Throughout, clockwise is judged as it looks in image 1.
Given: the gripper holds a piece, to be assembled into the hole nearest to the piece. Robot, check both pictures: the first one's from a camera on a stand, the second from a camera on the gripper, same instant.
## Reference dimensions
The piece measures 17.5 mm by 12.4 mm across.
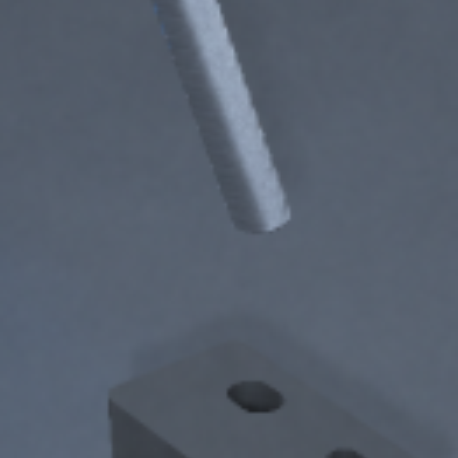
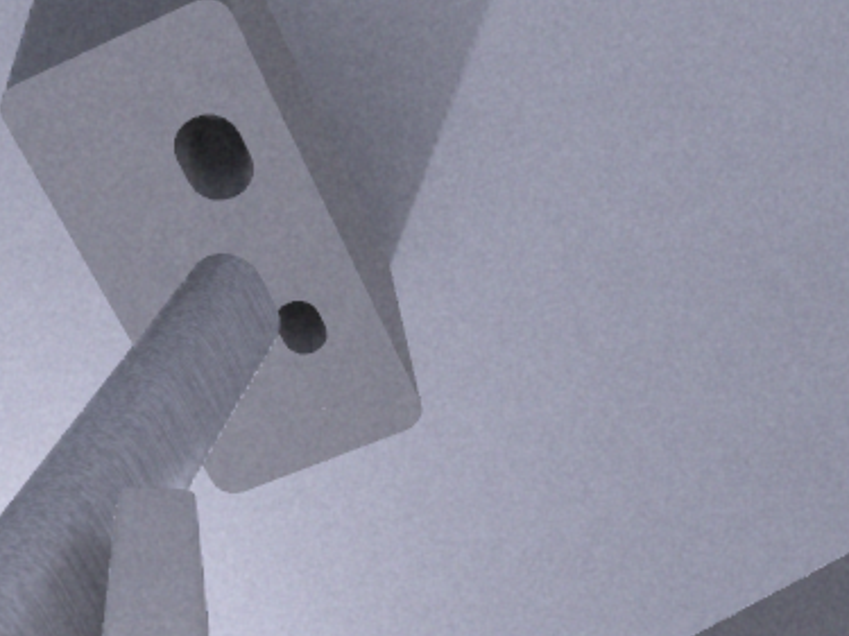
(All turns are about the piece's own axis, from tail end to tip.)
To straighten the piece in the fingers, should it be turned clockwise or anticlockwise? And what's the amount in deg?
29 degrees clockwise
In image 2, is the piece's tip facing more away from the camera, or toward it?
Away
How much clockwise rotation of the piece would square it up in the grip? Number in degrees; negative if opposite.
29
